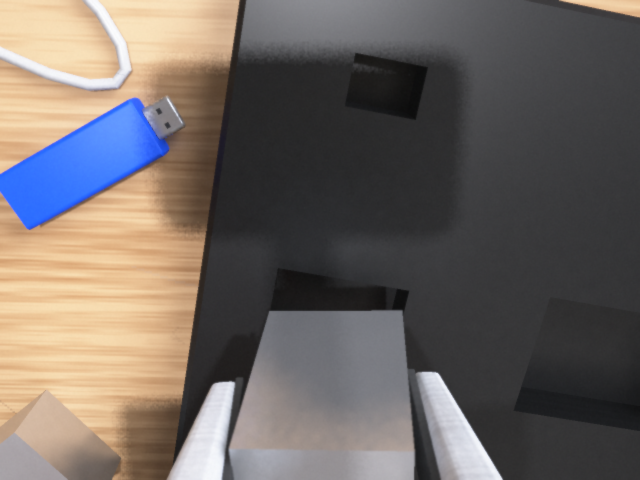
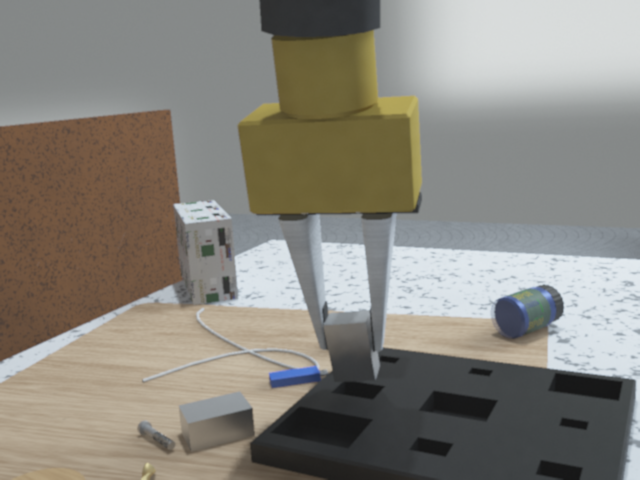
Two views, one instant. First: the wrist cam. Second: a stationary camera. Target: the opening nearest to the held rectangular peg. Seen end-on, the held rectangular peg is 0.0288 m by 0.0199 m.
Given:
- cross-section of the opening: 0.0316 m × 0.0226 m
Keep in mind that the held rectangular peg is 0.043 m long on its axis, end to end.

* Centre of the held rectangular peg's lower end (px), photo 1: x=336, y=349
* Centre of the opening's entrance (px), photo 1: x=334, y=322
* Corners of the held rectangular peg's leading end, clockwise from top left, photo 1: x=269, y=311, x=402, y=310, x=402, y=387, x=276, y=386
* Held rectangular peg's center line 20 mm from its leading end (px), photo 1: x=331, y=407
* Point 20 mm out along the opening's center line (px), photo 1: x=338, y=363
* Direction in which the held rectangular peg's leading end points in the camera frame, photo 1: [0.07, -0.40, 0.91]
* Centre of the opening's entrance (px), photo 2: x=358, y=389
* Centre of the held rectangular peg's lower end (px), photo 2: x=357, y=373
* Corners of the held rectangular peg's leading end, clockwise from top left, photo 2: x=340, y=367, x=379, y=365, x=375, y=380, x=334, y=382
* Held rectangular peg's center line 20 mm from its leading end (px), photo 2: x=352, y=348
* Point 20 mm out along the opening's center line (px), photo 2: x=357, y=362
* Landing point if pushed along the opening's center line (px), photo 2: x=358, y=390
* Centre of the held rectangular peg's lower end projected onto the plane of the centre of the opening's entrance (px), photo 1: x=334, y=326
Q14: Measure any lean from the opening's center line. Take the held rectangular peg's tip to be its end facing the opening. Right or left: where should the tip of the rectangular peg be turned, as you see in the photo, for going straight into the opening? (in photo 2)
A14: left
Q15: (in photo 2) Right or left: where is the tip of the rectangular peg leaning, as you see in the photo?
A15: right
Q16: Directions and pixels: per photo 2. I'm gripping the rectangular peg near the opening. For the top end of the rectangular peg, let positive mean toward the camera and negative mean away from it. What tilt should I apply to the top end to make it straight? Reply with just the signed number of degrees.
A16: -4
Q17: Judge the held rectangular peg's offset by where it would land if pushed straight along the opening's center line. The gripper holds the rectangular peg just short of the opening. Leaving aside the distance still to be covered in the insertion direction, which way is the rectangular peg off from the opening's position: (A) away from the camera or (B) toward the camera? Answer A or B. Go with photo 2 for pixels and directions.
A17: B
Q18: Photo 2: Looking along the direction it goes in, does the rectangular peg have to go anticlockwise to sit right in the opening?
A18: No
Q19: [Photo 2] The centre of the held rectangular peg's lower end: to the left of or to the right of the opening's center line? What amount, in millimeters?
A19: 0 mm
